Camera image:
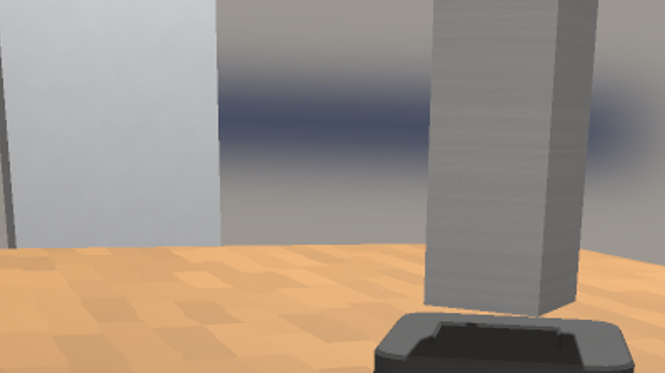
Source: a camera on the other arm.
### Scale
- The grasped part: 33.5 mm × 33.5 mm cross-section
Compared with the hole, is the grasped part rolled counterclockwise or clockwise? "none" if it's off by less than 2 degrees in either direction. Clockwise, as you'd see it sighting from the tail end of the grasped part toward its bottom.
Clockwise
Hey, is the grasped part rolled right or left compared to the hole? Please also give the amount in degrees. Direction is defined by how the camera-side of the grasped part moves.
Left, 19 degrees
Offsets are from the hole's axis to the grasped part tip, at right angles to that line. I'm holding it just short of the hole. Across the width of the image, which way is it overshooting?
To the right.
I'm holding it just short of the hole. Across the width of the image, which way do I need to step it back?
To the left.
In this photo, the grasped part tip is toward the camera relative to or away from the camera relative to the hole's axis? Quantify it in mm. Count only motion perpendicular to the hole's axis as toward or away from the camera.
Hard to tell from this view: somewhere between 1.0 mm toward and 11.0 mm away. I'd look again from closer, or from another side.
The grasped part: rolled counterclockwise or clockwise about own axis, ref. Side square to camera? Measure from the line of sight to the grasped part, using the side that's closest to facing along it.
Clockwise
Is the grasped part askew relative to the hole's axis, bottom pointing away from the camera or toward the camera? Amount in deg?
0 degrees
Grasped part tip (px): (501, 303)
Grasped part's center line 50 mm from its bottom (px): (511, 119)
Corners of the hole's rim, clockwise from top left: (442, 321), (557, 327), (559, 349), (430, 343)
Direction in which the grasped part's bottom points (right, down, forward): [-0.03, 0.96, 0.29]
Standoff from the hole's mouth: 8.8 mm
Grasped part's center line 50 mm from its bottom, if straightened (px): (511, 119)
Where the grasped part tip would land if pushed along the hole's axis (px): (499, 333)
